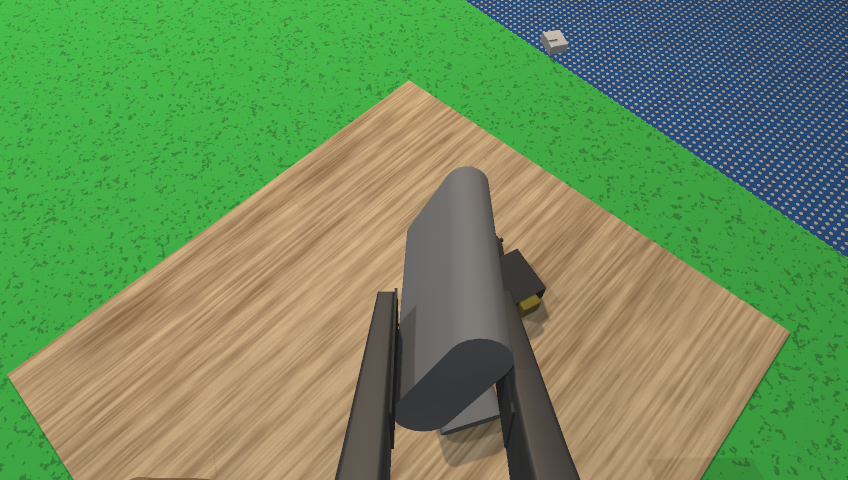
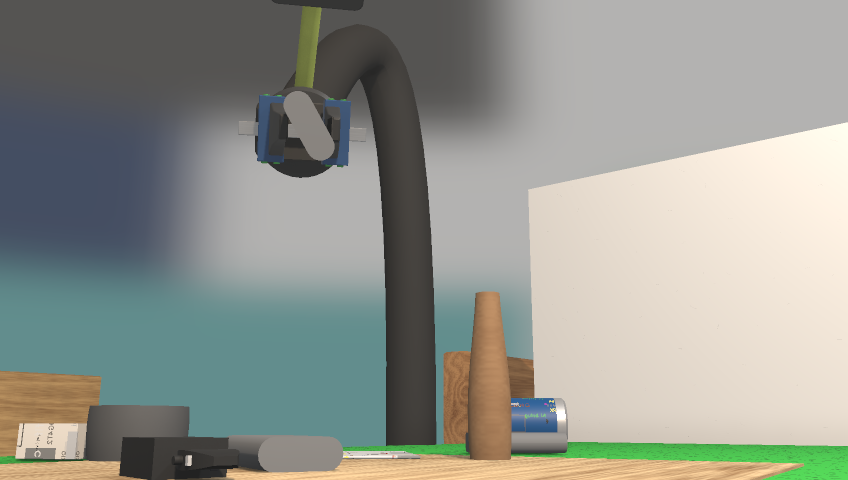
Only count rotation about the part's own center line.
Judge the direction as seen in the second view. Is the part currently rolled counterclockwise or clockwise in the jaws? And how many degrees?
31.2 deg counterclockwise

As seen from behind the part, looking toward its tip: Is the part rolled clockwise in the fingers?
yes

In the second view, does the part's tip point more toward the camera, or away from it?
toward

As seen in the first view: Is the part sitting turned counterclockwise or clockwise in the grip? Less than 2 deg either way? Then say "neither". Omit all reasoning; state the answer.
clockwise
